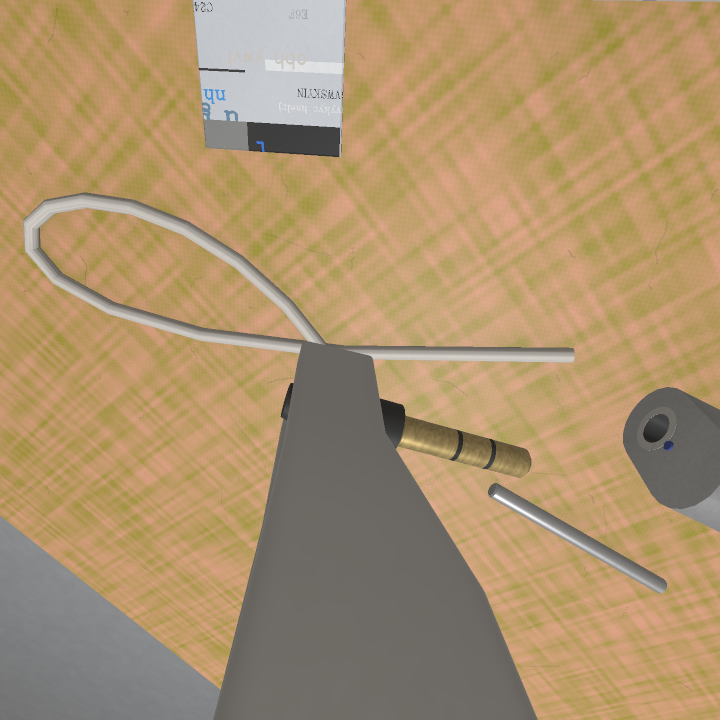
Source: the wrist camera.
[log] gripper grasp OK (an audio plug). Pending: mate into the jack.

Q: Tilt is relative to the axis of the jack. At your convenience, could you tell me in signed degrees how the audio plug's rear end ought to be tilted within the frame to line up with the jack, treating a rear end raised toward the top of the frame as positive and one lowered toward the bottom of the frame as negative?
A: +9°

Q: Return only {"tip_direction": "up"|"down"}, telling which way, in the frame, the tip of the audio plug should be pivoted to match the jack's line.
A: {"tip_direction": "down"}

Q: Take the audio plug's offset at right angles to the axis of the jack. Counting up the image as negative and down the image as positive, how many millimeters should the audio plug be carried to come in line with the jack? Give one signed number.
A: -19 mm

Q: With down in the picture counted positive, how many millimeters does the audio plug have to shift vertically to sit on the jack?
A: -19 mm

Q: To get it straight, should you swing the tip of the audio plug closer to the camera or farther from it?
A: closer

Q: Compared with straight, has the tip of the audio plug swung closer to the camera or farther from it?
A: farther

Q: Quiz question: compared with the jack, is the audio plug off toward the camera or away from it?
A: Away from it
